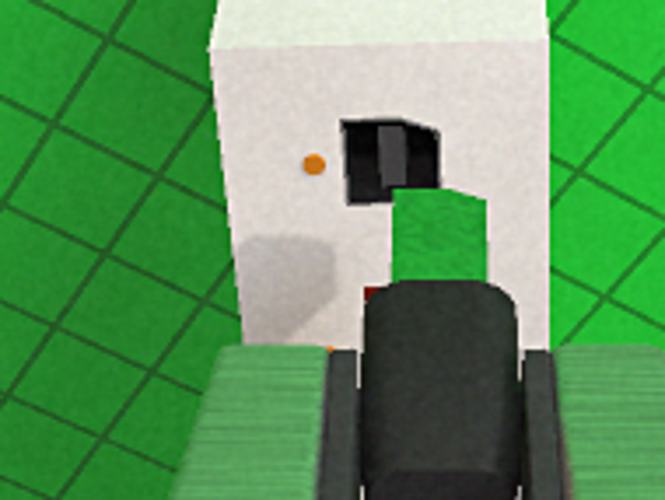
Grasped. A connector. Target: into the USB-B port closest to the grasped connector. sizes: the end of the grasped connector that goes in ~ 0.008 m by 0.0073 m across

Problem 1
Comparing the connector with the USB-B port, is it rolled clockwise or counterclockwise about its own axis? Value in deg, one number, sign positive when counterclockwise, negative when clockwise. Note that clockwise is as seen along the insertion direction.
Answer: -2

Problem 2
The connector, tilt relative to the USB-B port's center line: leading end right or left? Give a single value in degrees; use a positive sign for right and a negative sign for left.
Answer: 0

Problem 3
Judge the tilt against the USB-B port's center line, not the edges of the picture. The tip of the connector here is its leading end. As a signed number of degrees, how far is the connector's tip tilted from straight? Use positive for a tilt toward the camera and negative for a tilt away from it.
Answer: +3°

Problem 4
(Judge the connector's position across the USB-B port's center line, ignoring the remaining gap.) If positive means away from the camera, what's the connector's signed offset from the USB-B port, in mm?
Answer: -2 mm

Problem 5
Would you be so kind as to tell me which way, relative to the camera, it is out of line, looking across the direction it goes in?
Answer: Toward the camera
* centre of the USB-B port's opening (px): (391,161)
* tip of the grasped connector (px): (439,225)
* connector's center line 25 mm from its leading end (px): (440,459)
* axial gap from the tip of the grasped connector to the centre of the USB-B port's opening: 12 mm
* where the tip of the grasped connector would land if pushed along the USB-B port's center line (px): (439,139)
